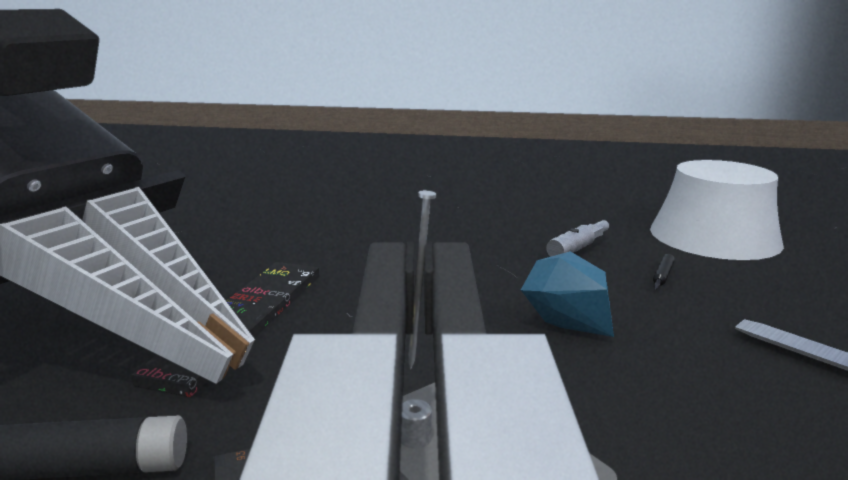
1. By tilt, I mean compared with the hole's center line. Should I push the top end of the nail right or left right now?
Left
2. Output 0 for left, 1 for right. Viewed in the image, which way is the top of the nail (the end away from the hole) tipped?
1
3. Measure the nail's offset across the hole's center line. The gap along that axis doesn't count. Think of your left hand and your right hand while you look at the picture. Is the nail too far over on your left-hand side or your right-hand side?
It's too far over on the left-hand side.
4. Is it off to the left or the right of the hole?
left
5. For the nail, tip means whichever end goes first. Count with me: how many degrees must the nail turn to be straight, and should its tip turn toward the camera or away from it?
2 degrees, away from the camera.
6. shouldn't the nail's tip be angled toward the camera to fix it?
no
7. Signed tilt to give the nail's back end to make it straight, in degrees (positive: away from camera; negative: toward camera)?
-2°
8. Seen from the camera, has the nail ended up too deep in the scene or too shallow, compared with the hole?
Too deep
